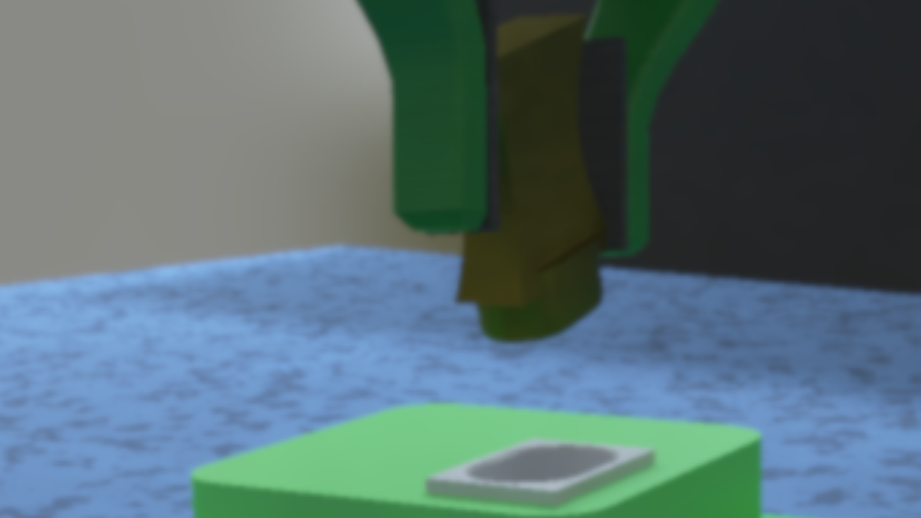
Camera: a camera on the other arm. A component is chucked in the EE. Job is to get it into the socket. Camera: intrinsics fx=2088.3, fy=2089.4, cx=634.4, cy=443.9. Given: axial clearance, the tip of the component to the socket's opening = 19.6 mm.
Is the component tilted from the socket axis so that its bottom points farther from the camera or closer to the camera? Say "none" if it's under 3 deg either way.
Farther

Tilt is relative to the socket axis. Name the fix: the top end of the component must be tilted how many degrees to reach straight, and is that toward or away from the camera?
10 degrees away from the camera

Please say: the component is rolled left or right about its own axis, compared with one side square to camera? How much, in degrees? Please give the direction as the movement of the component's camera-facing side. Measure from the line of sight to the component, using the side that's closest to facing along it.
Left, 31 deg

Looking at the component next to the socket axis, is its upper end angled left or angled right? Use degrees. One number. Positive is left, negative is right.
6

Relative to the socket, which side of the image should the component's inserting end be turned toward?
Left

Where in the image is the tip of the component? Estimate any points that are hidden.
[543, 317]

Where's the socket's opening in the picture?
[543, 463]

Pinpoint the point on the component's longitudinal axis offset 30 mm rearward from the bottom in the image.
[514, 100]

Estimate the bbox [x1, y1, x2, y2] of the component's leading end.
[484, 292, 601, 343]

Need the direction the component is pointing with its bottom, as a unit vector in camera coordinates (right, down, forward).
[0.11, 0.92, 0.37]

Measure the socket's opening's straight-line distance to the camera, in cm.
28.5 cm

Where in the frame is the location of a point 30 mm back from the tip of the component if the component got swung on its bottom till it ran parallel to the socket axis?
[537, 93]

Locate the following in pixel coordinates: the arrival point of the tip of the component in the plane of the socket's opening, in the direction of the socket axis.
[547, 458]
